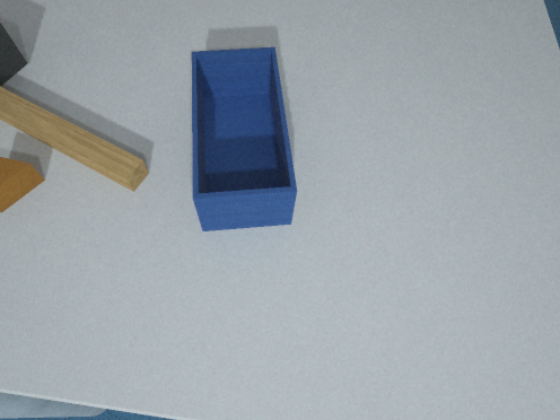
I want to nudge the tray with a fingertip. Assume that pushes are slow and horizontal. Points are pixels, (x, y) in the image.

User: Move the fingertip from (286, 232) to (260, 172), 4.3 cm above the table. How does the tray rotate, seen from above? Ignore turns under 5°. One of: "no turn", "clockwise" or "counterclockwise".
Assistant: no turn

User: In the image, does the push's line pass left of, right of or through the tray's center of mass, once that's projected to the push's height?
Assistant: Through it

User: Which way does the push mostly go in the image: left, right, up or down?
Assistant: up
